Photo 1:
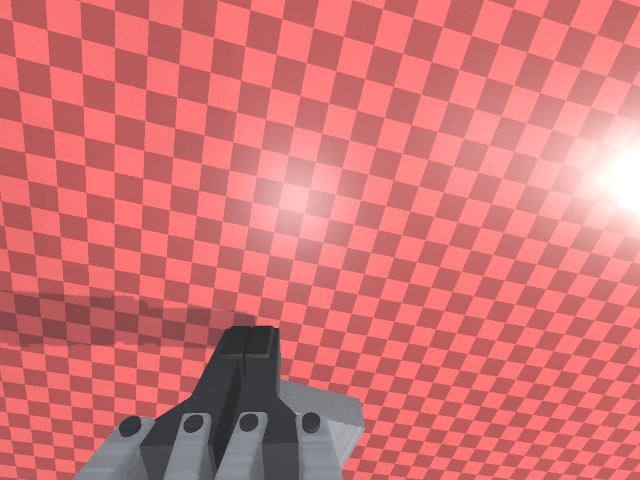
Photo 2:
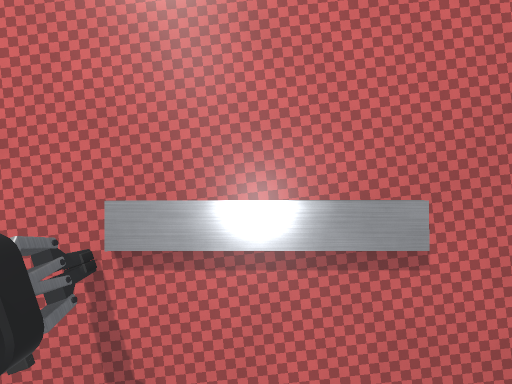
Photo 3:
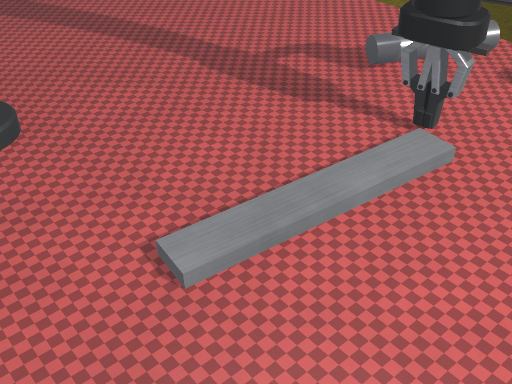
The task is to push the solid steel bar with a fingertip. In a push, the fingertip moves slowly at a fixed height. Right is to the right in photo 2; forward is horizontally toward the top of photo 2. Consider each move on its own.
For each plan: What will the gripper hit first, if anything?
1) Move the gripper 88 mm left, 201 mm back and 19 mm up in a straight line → The steel rod
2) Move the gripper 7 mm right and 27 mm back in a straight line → Nothing
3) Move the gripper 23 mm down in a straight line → The table
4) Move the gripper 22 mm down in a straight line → The table
